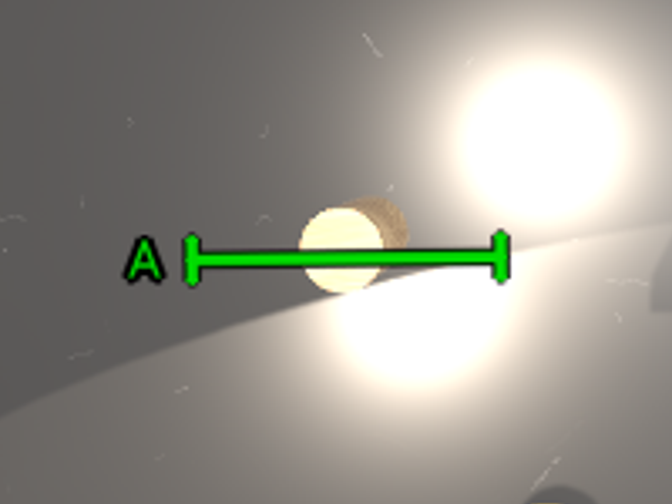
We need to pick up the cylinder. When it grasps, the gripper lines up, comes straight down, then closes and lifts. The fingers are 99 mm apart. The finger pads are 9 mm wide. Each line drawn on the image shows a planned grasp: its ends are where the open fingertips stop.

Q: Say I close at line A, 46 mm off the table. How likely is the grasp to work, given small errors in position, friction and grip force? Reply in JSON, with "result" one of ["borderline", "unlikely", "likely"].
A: {"result": "unlikely"}
